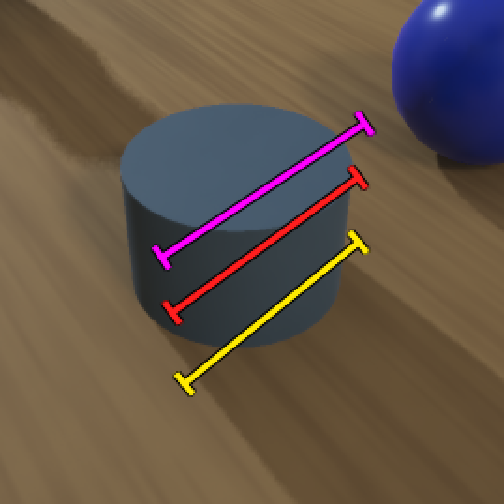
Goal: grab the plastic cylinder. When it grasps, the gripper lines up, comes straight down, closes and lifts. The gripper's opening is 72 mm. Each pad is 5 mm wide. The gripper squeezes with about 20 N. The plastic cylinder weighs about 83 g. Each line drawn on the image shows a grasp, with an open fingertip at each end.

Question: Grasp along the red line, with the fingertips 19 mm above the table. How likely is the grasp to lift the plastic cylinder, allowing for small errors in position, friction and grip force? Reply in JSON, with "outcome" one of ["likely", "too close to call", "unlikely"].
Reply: {"outcome": "likely"}
